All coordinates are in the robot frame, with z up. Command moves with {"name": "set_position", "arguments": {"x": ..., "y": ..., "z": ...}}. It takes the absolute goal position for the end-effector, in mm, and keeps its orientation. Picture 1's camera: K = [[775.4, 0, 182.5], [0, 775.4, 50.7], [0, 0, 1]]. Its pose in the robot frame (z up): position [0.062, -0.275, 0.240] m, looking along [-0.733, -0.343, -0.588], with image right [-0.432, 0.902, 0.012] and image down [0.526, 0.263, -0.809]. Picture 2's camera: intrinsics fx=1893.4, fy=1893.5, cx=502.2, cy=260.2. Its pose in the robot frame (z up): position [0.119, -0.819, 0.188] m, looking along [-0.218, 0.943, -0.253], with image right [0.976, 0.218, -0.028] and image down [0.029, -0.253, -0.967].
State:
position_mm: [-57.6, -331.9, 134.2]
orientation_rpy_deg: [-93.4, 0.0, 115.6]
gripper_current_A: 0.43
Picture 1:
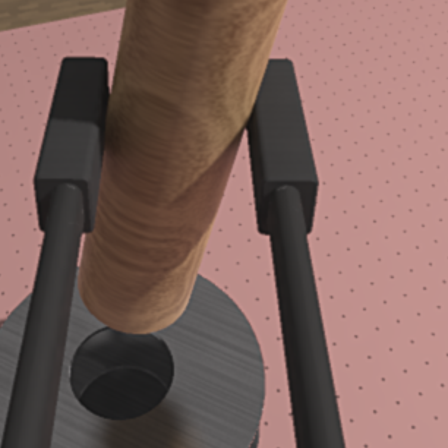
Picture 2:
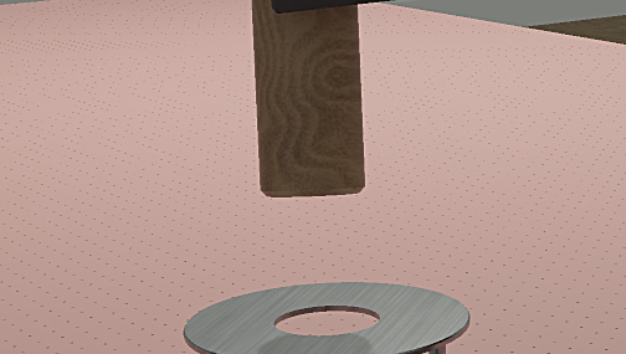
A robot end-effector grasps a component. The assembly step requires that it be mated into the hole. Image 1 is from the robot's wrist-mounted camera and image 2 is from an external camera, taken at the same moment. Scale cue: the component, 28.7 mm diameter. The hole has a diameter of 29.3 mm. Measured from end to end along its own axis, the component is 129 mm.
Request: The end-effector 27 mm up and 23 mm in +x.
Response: {"name": "set_position", "arguments": {"x": -34.6, "y": -331.9, "z": 161.2}}
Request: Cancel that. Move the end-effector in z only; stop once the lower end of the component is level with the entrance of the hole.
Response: {"name": "set_position", "arguments": {"x": -57.6, "y": -331.9, "z": 99.4}}
